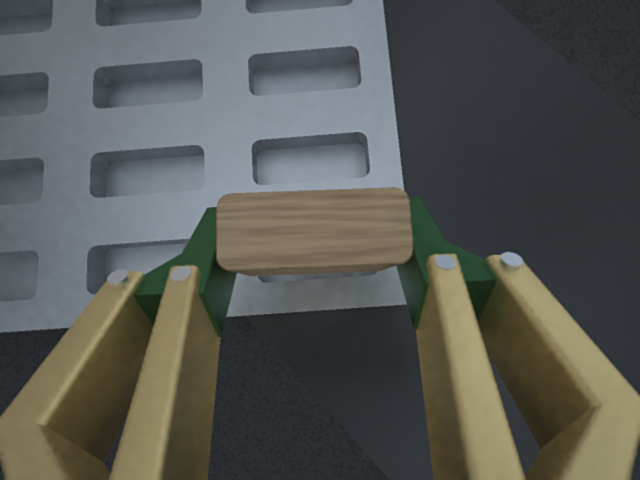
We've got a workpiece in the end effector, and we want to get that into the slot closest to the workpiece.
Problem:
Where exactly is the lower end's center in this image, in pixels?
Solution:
(314, 244)
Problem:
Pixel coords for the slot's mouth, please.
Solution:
(316, 253)
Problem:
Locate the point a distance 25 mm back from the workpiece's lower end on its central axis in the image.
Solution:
(314, 230)
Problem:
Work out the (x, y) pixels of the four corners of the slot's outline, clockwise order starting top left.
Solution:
(255, 233), (375, 224), (380, 274), (257, 283)
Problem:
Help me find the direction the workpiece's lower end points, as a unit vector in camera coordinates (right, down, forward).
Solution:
[-0.01, 0.15, 0.99]
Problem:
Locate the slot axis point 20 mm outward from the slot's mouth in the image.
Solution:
(315, 247)
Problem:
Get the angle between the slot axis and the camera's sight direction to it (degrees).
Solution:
7°
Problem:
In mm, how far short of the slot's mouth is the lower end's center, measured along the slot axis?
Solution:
Unclear when looking along the axis: roughly 23 to 38 mm. A side view would settle it.
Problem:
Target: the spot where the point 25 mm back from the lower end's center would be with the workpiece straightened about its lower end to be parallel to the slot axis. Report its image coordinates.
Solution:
(310, 230)
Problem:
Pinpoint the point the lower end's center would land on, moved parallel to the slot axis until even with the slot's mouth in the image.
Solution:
(316, 253)
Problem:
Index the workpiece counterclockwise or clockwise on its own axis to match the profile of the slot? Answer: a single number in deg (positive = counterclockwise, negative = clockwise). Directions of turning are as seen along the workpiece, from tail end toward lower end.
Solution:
2
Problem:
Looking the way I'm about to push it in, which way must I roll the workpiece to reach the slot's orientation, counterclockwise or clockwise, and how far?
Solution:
Counterclockwise, 2°.
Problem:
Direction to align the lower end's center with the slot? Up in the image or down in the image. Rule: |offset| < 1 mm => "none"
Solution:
none
